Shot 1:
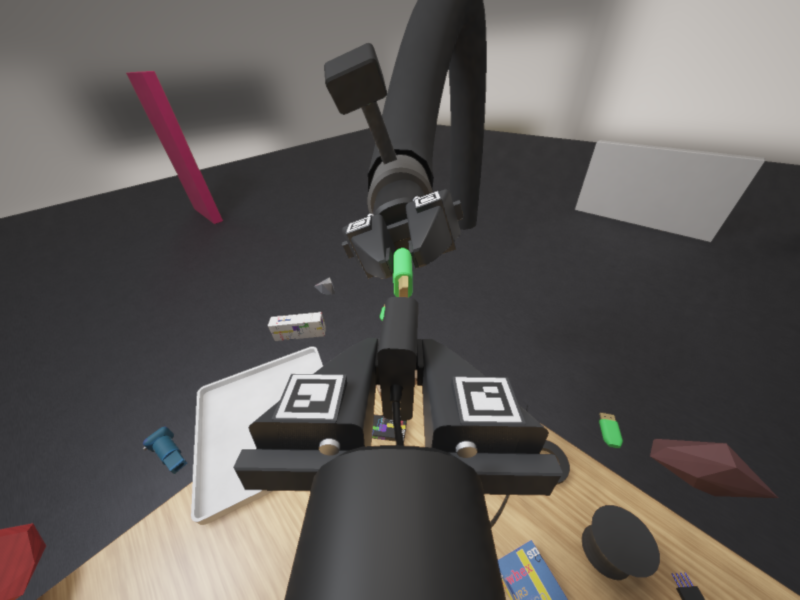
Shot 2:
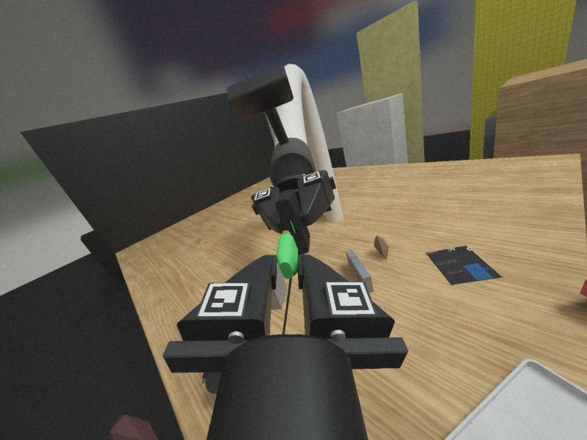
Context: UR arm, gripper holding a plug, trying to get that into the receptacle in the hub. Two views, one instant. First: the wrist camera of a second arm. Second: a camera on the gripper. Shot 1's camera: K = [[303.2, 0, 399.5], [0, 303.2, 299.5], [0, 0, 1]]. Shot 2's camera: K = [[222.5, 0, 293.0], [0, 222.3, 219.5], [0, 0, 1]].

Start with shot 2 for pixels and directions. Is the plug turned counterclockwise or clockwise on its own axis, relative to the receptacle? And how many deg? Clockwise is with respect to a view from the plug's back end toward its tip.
0°
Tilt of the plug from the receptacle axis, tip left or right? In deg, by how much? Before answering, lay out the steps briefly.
Tip at [289, 238]
30 mm back along its center line: [287, 263]
If it were straight, that would be at [282, 262]
The difference has a component of 4.3 px right
At about 1.73 px/mm, that's 4.3 / 1.73 = 2.5 mm
Its back end leans asin(2.5 / 30) = 5° that way, so its tip points left
=> 5° left
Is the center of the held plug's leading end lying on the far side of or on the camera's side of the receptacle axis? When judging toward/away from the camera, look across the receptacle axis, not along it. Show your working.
Shot 2: tip at [289, 238], receptacle at [292, 227]
Shot 1: tip at [403, 298], receptacle at [401, 336]
Let g be the gap along the axis, d the offset away from shot 2's camera, and s the offset to the right in shot 2
s ≈ -0.4 mm
In shot 2 it looks 8.5 mm out along the axis: 0.43 g + 0.9 d = 8.5
In shot 1 it looks 18.8 mm out along the axis: 0.77 g - 0.52 d - 0.38 s = 18.8
Solving: g = 23.1 mm, d = -1.6 mm
=> camera's side
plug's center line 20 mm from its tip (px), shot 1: [402, 273]
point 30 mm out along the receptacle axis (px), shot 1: [405, 291]
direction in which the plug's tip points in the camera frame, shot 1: [0.00, 0.66, -0.75]
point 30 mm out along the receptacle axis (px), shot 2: [287, 245]
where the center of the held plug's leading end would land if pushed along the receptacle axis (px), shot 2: [292, 225]
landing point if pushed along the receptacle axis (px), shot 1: [400, 333]
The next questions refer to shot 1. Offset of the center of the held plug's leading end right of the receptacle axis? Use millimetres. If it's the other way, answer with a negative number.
-0.6
